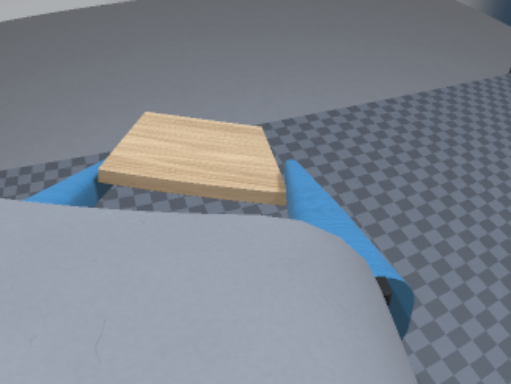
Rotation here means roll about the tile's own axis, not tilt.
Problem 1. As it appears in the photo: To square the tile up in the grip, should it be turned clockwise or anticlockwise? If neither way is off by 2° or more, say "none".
Anticlockwise
